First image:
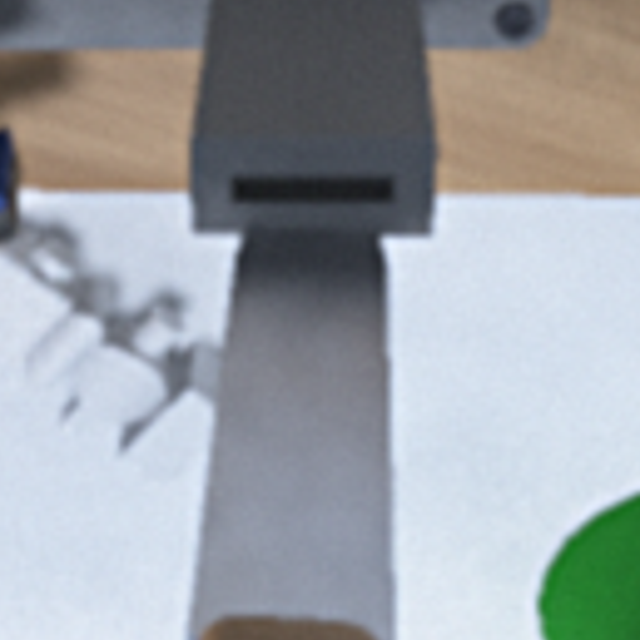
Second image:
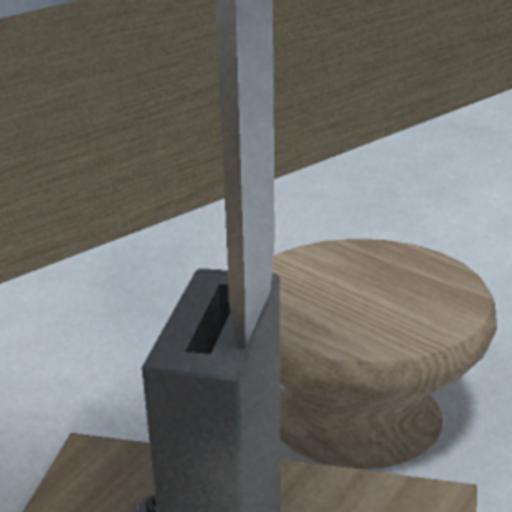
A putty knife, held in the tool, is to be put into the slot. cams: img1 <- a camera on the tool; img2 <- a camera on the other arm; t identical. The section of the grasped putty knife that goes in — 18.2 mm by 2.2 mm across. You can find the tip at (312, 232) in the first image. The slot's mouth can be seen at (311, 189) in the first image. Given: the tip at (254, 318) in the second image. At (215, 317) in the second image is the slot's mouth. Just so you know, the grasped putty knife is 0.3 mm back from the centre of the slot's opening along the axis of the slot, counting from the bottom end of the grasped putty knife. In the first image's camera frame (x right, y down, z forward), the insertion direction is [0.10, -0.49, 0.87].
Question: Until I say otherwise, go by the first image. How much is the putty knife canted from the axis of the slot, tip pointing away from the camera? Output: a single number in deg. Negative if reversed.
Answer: 0
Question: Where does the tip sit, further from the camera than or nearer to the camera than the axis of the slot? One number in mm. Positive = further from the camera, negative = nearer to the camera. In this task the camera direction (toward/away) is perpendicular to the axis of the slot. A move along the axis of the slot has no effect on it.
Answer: +5.8
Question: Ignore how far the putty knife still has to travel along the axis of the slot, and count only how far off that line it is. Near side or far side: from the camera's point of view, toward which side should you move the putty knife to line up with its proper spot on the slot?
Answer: Near side
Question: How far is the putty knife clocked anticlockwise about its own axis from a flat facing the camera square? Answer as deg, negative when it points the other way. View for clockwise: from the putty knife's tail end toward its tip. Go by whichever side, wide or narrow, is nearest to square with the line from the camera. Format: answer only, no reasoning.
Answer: +1
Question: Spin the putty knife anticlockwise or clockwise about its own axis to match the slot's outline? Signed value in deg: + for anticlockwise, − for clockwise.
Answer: +1
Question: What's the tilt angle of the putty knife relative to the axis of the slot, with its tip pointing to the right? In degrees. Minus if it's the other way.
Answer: +1
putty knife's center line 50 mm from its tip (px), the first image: (299, 480)
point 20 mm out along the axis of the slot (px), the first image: (310, 273)
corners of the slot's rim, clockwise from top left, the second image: (219, 283), (242, 285), (211, 354), (184, 351)
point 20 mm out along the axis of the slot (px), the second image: (209, 187)
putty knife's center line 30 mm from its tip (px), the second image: (249, 113)
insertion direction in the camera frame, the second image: [0.07, 0.81, 0.58]
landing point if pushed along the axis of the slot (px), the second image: (254, 320)
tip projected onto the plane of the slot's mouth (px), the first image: (312, 231)
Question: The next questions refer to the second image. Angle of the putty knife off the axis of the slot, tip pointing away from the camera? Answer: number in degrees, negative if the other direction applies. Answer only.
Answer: +1
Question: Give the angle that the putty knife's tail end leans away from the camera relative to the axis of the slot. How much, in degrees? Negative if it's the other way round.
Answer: -1
